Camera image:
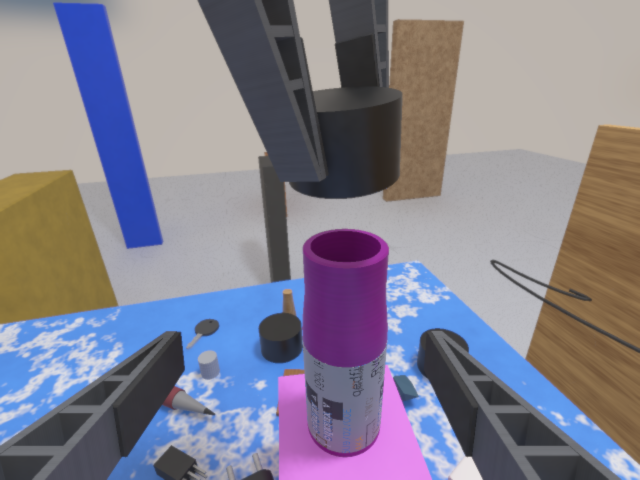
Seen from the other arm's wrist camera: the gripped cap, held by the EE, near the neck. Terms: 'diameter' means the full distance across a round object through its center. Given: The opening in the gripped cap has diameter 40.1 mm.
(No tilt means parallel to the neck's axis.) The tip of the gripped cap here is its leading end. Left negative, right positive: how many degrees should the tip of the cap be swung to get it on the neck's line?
-3°
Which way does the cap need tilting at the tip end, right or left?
Left
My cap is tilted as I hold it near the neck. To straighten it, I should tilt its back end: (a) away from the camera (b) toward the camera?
a
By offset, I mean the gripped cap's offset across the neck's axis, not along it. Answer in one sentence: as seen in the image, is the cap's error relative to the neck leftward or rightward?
Its error is leftward.
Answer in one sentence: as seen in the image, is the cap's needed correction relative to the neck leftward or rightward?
Its needed correction is rightward.
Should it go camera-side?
No.
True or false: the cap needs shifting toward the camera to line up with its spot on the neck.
False
